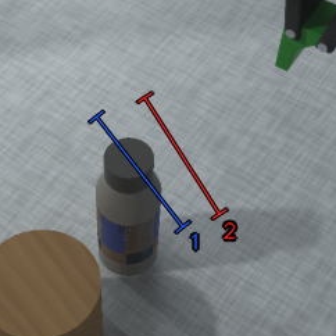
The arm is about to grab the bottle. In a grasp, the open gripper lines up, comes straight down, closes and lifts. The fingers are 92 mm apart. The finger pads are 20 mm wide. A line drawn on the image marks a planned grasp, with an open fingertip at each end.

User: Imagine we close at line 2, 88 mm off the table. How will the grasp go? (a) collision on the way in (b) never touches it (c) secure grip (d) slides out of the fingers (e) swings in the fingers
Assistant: b
